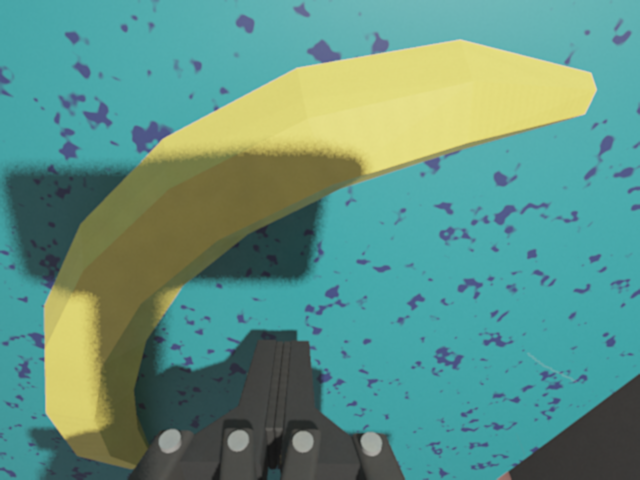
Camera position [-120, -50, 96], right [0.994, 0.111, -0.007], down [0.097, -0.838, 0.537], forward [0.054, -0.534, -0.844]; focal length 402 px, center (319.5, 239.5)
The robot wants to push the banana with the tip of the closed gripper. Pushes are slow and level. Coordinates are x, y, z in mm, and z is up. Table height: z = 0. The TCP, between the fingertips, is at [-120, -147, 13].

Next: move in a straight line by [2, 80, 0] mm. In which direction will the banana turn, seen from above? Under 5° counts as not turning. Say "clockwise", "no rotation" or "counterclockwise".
counterclockwise

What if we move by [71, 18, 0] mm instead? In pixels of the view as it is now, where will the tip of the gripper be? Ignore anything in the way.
[533, 339]
